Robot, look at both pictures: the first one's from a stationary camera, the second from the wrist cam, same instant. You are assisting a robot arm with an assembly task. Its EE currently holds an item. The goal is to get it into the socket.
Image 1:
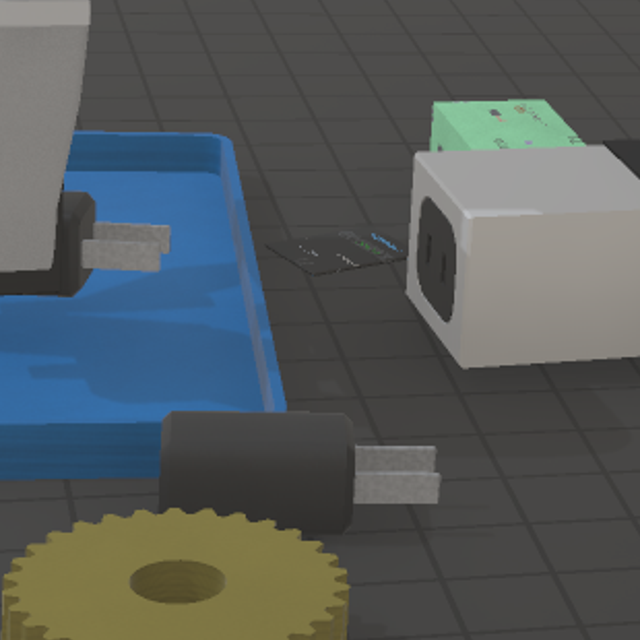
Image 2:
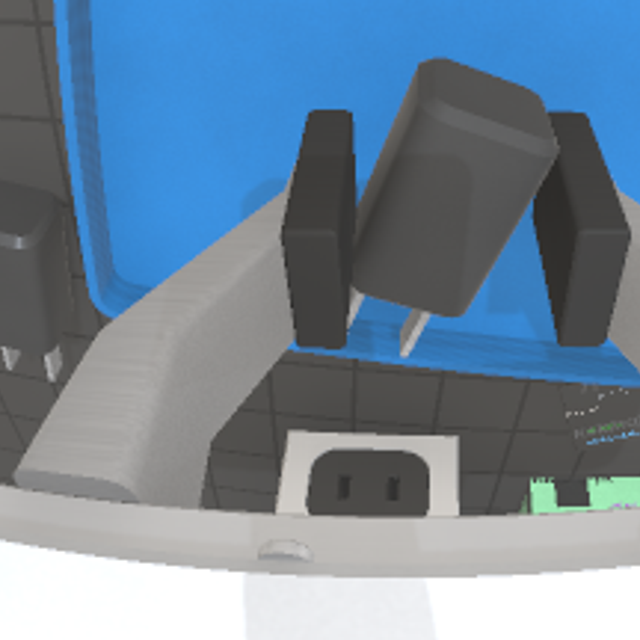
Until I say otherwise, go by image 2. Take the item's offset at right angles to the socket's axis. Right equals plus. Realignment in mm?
-3.1 mm
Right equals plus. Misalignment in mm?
3.1 mm
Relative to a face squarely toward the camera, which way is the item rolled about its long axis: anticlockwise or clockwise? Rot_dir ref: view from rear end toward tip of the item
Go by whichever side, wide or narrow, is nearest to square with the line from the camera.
anticlockwise
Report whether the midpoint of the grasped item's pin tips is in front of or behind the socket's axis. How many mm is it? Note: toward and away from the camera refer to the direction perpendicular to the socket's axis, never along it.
in front, 5.1 mm
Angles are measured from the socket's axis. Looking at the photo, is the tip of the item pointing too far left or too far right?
It's pointing too far left.
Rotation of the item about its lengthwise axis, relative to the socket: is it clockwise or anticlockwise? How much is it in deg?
anticlockwise, 2°
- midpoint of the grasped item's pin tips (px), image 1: (165,248)
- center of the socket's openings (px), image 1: (435,259)
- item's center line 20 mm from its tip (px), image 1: (76,244)
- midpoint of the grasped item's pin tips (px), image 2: (371,337)
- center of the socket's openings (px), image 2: (368,487)
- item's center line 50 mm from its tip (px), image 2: (477,125)
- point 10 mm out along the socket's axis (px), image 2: (366,466)
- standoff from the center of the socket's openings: 62.8 mm
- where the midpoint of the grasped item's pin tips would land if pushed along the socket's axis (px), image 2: (381,503)
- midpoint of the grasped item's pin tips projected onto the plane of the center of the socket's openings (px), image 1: (432,235)
